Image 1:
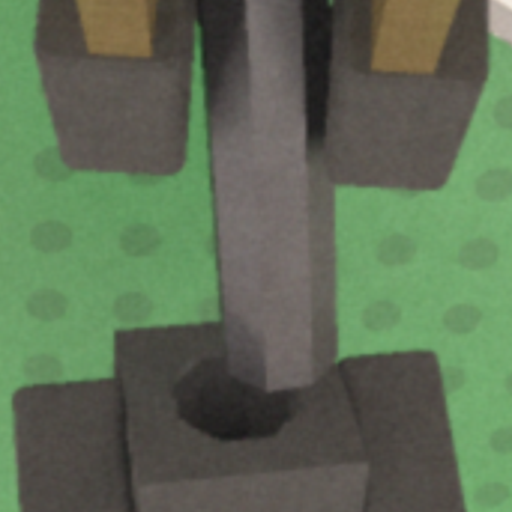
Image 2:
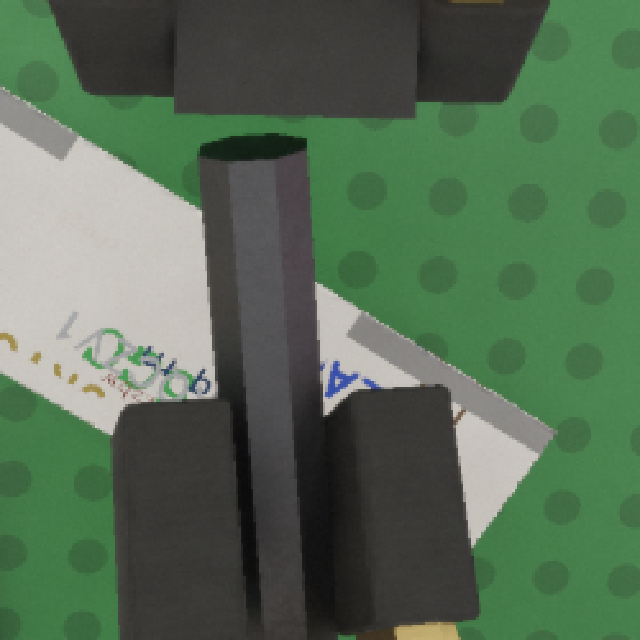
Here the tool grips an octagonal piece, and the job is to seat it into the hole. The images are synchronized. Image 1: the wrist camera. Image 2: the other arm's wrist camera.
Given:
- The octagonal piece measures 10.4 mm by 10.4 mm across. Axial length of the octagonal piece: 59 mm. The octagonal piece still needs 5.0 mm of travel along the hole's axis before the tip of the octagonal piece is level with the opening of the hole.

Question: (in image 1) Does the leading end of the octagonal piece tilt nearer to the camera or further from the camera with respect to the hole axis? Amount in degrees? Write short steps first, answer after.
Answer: If it were straight, the octagonal piece would be seen about 48° from end-on
It's seen about 49° from end-on
Its rear end leans 49 - 48 = 1° further from the camera, so its leading end points nearer to the camera
Answer: 1° nearer
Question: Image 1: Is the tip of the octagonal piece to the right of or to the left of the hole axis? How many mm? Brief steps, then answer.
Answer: Leading end at x=279, y=351, hole at x=236, y=393
Gap along the axis ≈ 5.0 mm
Pushed straight in, it lands at x=276, y=389
Its miss has a component of 40.3 px to the right
Scale that way ≈ 10.36 px/mm
Offset = 40.3 / 10.36 = 3.9 mm
Answer: 3.9 mm right
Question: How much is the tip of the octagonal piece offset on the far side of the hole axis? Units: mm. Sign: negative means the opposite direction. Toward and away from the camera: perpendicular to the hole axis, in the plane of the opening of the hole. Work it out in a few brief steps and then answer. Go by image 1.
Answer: Image 1: leading end at x=279, y=351, hole at x=236, y=393
Image 2: leading end at x=252, y=147, hole at x=295, y=97
Let g be the gap along the axis, d the offset away from image 1's camera, and s the offset to the right in image 1
s ≈ 3.9 mm
In image 1 it looks 4.1 mm out along the axis: 0.72 g + 0.69 d - 0.01 s = 4.1
In image 2 it looks 4.9 mm out along the axis: 0.99 g - 0.16 d + 0.04 s = 4.9
Solving: g = 4.9 mm, d = 0.9 mm
Answer: +0.9
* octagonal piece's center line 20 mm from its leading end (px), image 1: x=271, y=179
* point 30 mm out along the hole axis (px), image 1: x=250, y=139
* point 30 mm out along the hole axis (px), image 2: x=288, y=394
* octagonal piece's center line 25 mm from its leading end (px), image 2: x=270, y=388
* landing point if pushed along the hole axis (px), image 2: x=253, y=96
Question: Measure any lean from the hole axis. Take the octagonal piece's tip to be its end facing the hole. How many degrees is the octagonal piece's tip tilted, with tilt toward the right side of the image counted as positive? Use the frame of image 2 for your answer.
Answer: -5°
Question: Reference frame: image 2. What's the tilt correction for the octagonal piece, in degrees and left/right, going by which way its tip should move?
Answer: 5° right
